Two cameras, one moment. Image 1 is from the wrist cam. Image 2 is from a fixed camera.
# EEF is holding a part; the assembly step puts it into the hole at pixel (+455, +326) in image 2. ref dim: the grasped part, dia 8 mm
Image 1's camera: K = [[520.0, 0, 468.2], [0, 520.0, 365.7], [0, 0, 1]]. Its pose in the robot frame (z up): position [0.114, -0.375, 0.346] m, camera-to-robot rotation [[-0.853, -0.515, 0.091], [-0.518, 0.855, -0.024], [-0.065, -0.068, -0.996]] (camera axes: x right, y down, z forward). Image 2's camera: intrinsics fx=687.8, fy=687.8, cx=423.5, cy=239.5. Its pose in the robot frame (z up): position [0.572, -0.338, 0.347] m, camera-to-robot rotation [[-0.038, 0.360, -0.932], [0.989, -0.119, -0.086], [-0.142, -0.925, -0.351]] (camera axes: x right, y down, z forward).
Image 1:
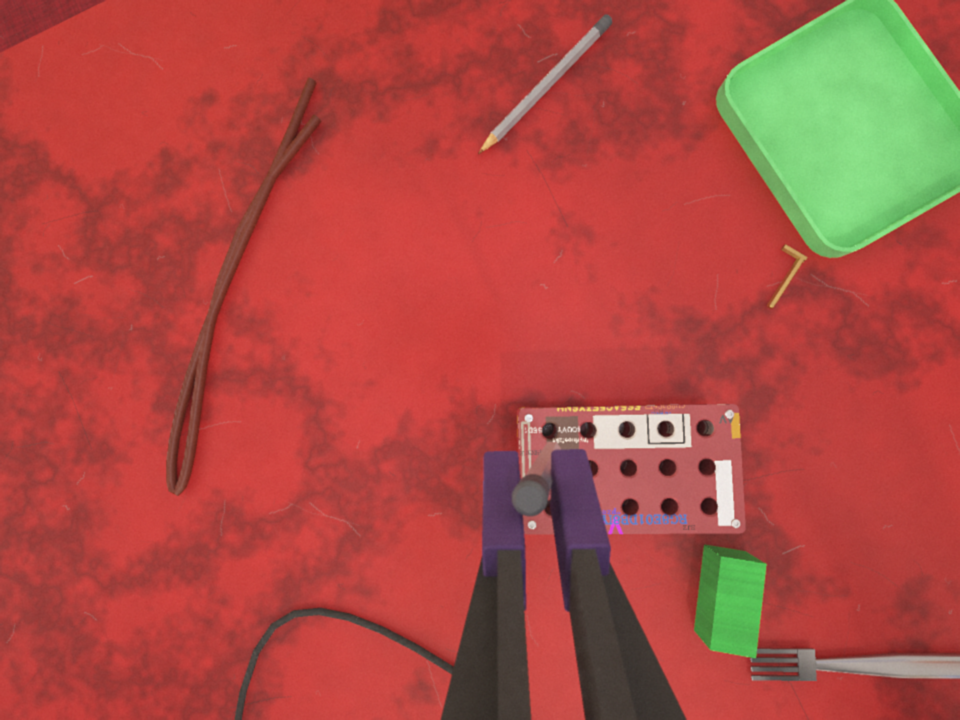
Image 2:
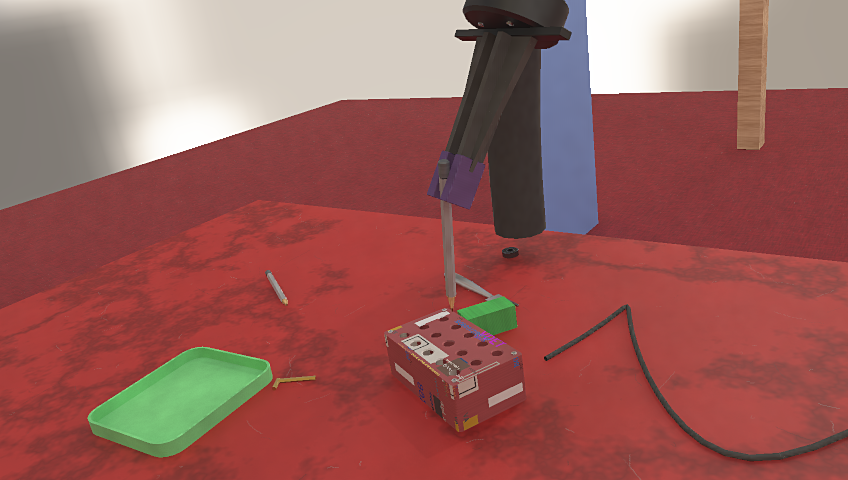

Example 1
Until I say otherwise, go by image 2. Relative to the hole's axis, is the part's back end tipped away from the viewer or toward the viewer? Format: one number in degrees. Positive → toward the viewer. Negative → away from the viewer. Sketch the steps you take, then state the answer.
If it were straight, the part would be seen about 63° from end-on
It's seen about 56° from end-on
Its back end leans 63 - 56 = 7° toward the viewer, so its leading end points away from the viewer
Answer: 7
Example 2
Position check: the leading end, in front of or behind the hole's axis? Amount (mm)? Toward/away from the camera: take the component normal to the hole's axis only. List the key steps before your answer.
Image 2: leading end at (452, 311), hole at (455, 326)
Image 1: leading end at (553, 446), hole at (670, 507)
Let g be the gap along the axis, d the offset away from image 2's camera, and s the offset to the right in image 2
s ≈ -1.3 mm
In image 2 it looks 11.9 mm out along the axis: 0.88 g + 0.47 d = 11.9
In image 1 it looks -54.9 mm out along the axis: 0.34 g + 0.94 d + 0.08 s = -54.9
Solving: g = 55.3 mm, d = -78.3 mm
Answer: In front, 78.3 mm
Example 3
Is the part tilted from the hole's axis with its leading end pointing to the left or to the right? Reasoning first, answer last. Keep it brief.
Leading end at (452, 311)
50 mm back along its center line: (449, 256)
If it were straight, that would be at (443, 253)
The difference has a component of 4.7 px to the right
At about 1.31 px/mm, that's 4.7 / 1.31 = 3.6 mm
Its back end leans asin(3.6 / 50) = 4° that way, so its leading end points to the left
Answer: Left
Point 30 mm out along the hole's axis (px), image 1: (689, 519)
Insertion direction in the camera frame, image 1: [0.07, 0.07, 1.00]
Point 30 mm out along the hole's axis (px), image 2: (451, 297)
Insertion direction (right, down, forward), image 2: [0.14, 0.93, 0.35]
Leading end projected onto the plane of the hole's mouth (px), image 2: (460, 371)
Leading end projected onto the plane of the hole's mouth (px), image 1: (544, 438)
